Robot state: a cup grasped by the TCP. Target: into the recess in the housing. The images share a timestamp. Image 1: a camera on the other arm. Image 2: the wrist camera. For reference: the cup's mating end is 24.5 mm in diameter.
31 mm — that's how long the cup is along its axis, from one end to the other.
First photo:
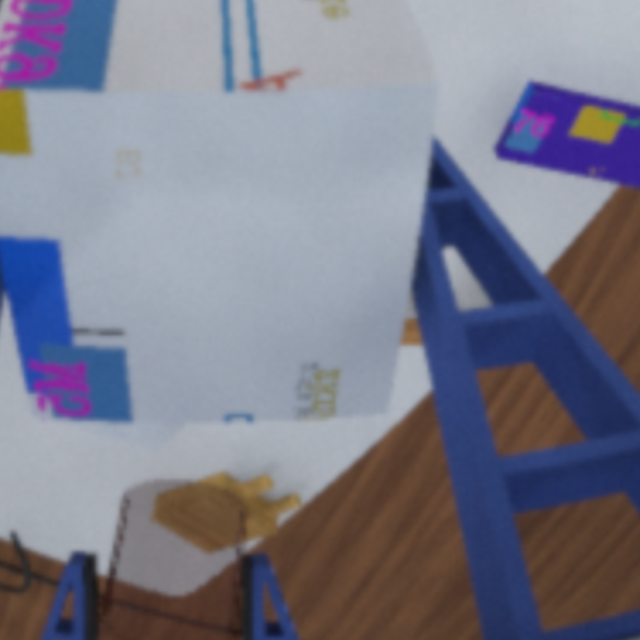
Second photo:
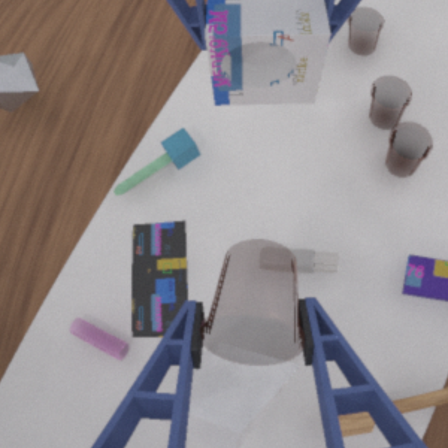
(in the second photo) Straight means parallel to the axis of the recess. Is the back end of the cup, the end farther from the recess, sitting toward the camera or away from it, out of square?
Toward the camera

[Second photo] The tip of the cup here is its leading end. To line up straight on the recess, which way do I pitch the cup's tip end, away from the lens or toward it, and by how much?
Toward the lens, 31°

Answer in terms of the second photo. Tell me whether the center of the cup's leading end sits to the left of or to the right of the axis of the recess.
left

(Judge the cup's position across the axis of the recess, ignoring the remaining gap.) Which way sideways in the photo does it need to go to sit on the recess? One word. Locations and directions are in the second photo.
right

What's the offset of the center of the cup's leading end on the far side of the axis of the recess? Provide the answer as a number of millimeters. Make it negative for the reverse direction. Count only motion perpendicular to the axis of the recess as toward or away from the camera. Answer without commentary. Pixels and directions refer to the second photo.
10.8

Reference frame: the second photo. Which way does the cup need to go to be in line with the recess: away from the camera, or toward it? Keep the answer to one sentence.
It needs to go toward the camera.

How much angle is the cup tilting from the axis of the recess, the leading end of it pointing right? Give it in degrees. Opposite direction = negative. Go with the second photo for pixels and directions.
6
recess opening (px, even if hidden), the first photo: (186, 323)
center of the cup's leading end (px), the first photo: (185, 505)
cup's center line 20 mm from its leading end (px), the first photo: (174, 581)
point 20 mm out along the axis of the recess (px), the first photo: (189, 402)
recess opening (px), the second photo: (259, 66)
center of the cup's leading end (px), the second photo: (260, 264)
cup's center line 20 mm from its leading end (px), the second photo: (254, 312)
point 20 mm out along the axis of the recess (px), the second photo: (261, 110)
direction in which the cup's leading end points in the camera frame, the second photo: [0.10, -0.49, 0.87]
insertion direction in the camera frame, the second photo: [-0.03, -0.87, 0.50]
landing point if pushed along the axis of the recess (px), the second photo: (253, 82)
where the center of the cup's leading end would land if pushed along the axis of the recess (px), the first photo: (173, 270)
